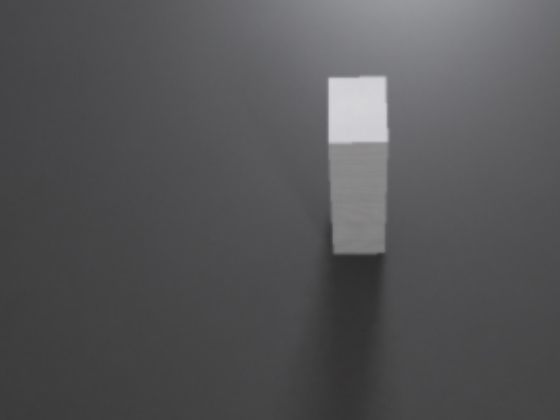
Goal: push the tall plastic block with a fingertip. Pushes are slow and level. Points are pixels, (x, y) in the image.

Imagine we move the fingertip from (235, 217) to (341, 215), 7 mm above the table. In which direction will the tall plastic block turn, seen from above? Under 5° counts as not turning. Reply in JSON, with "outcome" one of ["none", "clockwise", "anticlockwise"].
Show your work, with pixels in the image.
In the image, it goes mostly right.
The center of mass is at (357, 170). Projected to the push's height, it's at (358, 215).
The push's line passes through the center of mass.
Pushing right, through the center of mass, slides it with almost no turn.
Answer: {"outcome": "none"}
